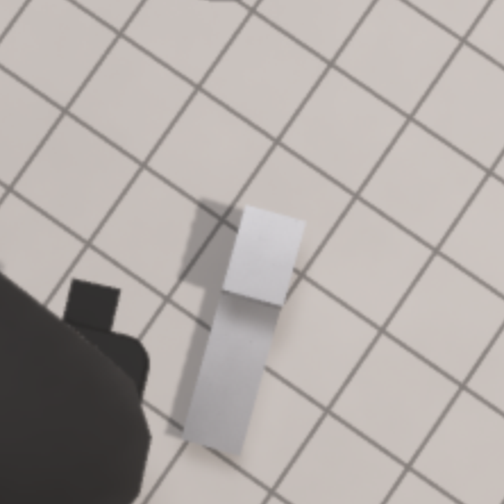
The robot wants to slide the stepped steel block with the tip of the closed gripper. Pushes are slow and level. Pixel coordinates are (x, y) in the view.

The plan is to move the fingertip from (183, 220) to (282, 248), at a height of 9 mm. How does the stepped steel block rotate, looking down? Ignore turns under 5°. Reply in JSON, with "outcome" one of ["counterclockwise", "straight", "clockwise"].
{"outcome": "clockwise"}

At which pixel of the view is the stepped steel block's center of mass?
(250, 304)

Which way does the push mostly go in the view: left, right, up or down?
right
